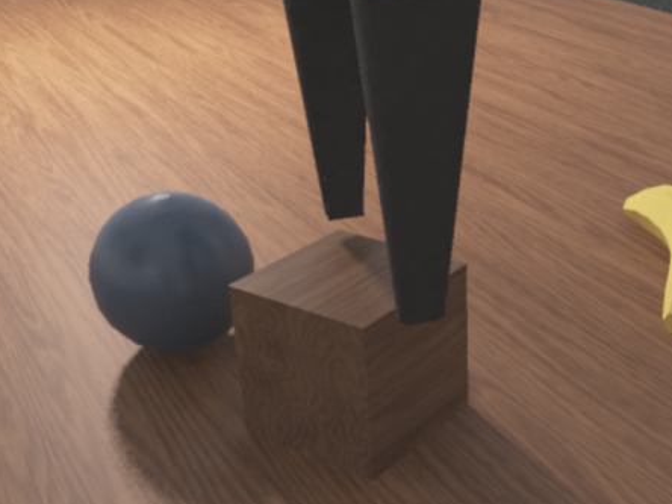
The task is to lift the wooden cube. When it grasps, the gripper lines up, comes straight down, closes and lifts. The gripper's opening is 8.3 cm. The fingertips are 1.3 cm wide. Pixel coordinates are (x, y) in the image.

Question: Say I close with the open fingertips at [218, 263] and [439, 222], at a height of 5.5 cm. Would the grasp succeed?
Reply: No.
